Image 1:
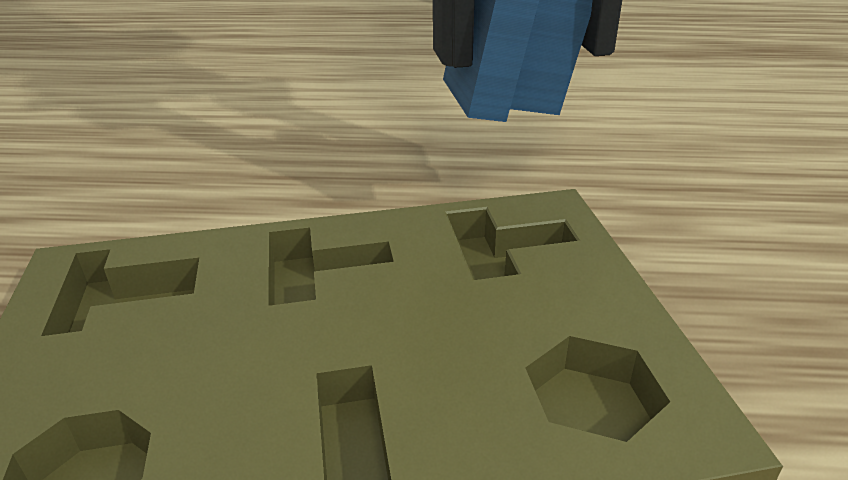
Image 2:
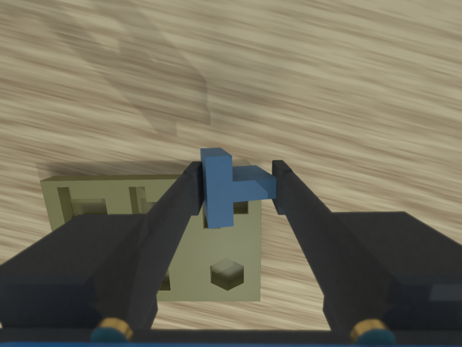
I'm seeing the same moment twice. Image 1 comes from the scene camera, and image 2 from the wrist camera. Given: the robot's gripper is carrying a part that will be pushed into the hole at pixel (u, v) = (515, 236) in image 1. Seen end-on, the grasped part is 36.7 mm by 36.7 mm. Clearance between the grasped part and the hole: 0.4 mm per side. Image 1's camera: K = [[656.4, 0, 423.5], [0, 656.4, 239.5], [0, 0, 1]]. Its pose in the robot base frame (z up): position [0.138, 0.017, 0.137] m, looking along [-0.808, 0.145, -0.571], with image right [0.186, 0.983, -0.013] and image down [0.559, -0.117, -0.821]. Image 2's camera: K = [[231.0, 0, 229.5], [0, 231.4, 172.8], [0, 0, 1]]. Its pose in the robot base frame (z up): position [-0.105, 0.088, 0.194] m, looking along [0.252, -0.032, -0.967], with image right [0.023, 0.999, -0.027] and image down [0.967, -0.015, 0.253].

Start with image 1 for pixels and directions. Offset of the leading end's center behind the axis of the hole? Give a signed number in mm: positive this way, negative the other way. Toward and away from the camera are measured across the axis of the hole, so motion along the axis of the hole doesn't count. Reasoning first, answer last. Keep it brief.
Image 1: leading end at [505, 103], hole at [515, 236]
Image 2: leading end at [229, 174], hole at [225, 207]
Let g be the gap along the axis, d the offset away from image 1's camera, and s the offset to the right in image 1
s ≈ -6.6 mm
In image 1 it looks 45.2 mm out along the axis: 0.83 g + 0.56 d + 0.01 s = 45.2
In image 2 it looks -21.6 mm out along the axis: 0.39 g - 0.9 d + 0.17 s = -21.6
Solving: g = 30.3 mm, d = 35.9 mm
So: 35.9
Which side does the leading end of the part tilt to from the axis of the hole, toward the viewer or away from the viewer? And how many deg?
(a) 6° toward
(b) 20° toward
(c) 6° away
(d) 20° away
a
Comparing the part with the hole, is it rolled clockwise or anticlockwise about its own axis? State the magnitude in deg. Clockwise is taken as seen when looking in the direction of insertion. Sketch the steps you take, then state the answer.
Across its leading end, its midline runs from [454, 97] to [554, 109]
Matched to the hole, that would run from [454, 97] to [554, 109]
So it's rolled about 0°
So: 0°
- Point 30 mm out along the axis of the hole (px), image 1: [522, 153]
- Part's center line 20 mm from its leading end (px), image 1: [520, 45]
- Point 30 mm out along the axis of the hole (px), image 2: [223, 224]
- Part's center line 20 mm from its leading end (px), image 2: [235, 182]
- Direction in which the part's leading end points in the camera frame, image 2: [-0.19, -0.21, 0.96]
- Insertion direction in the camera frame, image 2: [0.03, -0.25, 0.97]
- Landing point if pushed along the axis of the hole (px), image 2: [230, 164]
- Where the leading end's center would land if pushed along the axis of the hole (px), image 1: [500, 180]
